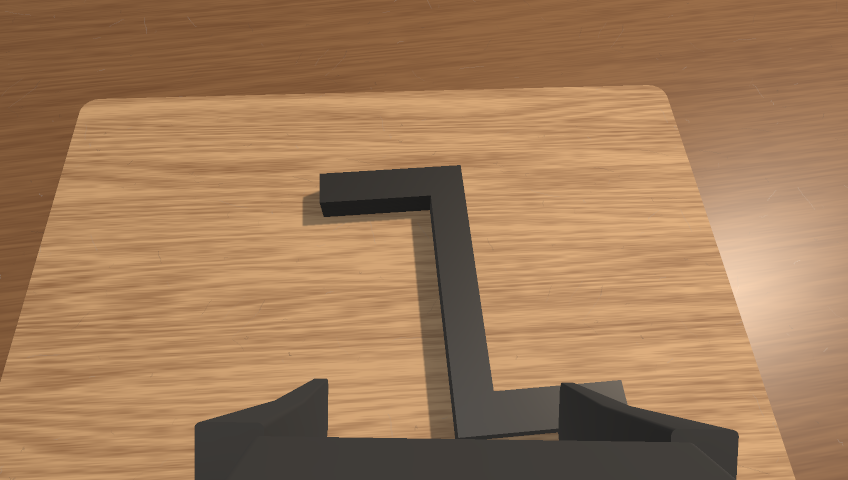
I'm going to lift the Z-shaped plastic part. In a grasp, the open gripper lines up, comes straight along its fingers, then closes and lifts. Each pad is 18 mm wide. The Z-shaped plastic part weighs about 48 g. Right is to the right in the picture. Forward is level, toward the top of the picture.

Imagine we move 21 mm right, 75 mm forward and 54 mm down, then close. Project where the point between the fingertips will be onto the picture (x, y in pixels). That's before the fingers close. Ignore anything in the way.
(479, 258)

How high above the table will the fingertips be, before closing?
15 mm

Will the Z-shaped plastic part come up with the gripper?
Yes
